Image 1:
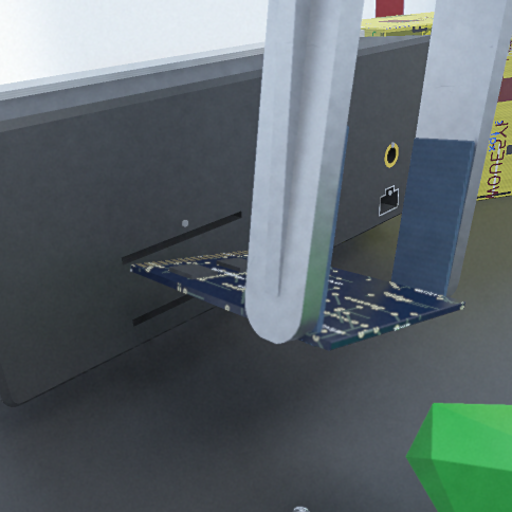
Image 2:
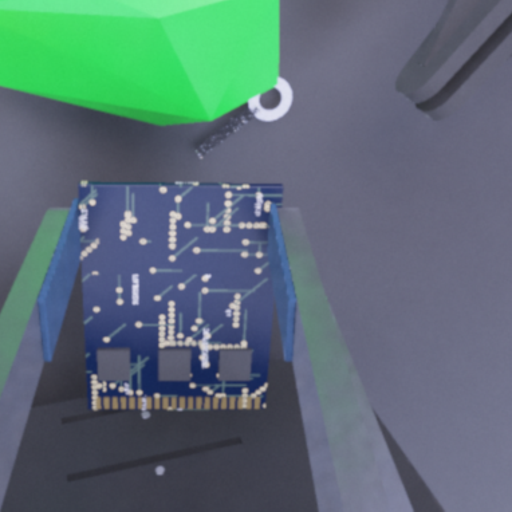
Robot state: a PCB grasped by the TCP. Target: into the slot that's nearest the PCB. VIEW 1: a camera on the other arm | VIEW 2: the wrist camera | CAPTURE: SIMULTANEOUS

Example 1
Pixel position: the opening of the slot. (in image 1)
(186, 236)
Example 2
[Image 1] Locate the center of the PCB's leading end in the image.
(200, 258)
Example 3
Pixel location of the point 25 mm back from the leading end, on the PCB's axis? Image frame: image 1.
(267, 279)
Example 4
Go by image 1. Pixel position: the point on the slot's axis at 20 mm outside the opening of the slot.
(234, 253)
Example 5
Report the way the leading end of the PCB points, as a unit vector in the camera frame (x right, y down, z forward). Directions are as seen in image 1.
[-0.63, -0.23, 0.74]
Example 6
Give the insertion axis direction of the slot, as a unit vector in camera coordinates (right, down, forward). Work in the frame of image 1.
[-0.65, -0.29, 0.70]
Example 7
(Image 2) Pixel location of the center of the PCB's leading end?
(176, 407)
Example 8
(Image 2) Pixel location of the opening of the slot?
(156, 458)
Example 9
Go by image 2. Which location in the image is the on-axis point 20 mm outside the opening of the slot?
(154, 391)
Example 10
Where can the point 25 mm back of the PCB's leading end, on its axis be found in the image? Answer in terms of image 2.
(178, 323)
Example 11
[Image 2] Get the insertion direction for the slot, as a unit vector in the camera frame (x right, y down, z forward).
[0.01, 0.95, 0.31]
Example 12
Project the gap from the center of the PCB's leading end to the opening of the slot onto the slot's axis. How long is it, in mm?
13 mm
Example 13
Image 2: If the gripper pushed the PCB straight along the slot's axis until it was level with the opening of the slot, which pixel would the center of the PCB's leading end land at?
(178, 449)
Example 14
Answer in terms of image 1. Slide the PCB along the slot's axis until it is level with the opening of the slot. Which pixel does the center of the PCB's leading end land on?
(171, 247)
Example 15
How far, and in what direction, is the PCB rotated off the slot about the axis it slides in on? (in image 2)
13 degrees clockwise
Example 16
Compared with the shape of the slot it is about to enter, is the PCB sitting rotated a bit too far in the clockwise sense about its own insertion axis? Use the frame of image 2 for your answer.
Yes
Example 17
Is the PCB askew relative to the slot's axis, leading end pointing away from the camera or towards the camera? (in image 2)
away
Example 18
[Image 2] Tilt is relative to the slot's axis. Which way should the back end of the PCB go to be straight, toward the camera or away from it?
Away from the camera, by 4°.
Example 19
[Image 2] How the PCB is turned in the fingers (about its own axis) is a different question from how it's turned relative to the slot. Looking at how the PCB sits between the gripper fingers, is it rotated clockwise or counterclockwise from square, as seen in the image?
Counterclockwise
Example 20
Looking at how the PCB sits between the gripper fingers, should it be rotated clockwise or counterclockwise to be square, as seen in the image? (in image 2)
Clockwise
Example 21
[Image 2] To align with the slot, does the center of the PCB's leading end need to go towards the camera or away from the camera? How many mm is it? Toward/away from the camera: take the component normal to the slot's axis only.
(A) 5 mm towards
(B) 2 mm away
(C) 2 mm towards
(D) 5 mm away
C
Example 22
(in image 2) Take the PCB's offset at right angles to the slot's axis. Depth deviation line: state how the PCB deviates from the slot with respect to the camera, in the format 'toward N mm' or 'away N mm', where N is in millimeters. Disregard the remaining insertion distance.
away 2 mm
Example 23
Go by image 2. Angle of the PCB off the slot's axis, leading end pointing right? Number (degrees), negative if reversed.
-2
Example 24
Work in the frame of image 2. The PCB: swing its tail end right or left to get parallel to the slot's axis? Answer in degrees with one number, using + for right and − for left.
-2
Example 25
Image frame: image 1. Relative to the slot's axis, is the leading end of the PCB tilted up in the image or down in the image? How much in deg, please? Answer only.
3° down
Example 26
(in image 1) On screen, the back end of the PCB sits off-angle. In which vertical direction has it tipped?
Up
